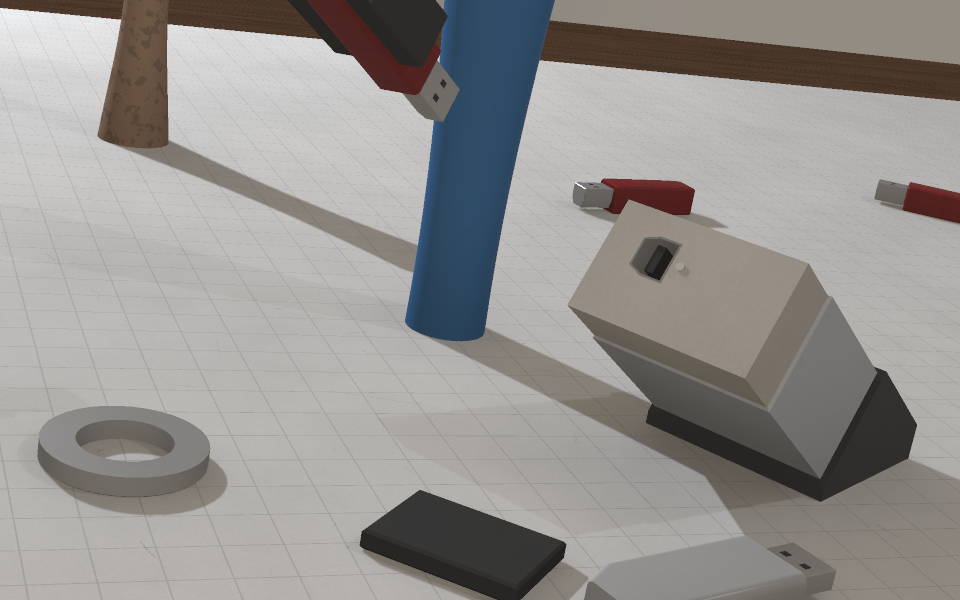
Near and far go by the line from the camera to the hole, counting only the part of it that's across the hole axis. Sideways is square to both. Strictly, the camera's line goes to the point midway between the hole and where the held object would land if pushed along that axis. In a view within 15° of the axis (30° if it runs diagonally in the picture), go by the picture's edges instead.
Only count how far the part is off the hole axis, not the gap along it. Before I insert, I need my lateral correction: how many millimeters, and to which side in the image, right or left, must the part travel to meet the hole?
14.9 mm, right
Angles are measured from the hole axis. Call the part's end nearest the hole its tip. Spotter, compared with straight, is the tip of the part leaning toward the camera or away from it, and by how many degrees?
Toward the camera, 1.7°
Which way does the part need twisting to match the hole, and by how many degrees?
Clockwise, 6.9°
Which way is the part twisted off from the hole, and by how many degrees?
Counterclockwise, 6.9°
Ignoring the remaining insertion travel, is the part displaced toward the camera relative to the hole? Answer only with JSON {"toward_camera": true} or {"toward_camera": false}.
{"toward_camera": false}
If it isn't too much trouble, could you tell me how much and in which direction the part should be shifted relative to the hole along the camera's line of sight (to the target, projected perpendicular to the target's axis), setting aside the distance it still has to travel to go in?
35.7 mm toward the camera
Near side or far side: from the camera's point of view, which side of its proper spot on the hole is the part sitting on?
Far side
